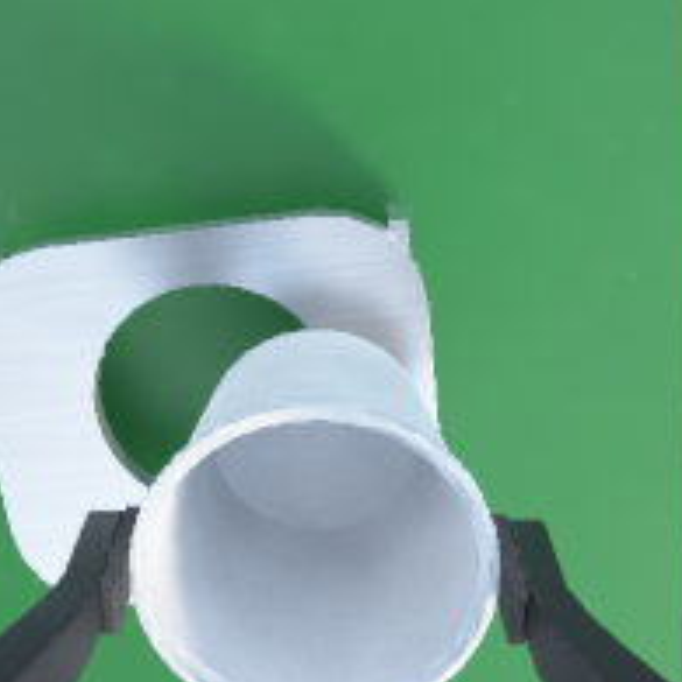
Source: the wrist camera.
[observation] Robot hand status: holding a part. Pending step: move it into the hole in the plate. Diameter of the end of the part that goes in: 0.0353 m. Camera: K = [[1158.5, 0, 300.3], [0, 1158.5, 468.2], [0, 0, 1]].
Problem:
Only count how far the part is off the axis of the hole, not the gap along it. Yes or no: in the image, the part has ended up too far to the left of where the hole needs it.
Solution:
No

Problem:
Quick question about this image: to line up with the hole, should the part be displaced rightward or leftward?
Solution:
It should be displaced leftward.

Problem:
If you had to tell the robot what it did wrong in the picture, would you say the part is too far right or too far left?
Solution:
I'd say it's too far right.
